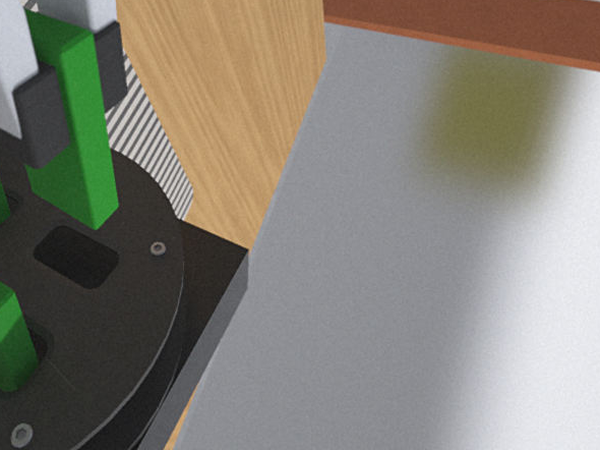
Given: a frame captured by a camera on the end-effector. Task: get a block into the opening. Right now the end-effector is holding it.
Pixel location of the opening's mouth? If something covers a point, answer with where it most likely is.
[75, 253]

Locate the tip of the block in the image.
[75, 200]

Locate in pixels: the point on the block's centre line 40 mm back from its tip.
[41, 50]

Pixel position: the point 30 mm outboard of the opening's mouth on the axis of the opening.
[58, 180]

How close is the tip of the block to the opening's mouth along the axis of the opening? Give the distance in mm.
42.9 mm

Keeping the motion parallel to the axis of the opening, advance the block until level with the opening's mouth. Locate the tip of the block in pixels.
[99, 314]

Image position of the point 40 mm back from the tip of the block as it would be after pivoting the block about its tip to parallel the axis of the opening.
[41, 44]

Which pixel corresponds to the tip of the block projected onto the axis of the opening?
[49, 144]

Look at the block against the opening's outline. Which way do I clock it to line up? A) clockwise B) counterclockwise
B

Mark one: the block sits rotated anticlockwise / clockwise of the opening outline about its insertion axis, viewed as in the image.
clockwise

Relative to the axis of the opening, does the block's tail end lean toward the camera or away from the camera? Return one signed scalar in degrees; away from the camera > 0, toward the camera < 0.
-3

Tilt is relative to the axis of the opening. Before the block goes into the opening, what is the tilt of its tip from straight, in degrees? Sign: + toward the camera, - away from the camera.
-3°

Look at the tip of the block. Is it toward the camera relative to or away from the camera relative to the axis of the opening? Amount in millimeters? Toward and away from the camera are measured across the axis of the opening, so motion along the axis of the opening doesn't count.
Toward, 21.9 mm
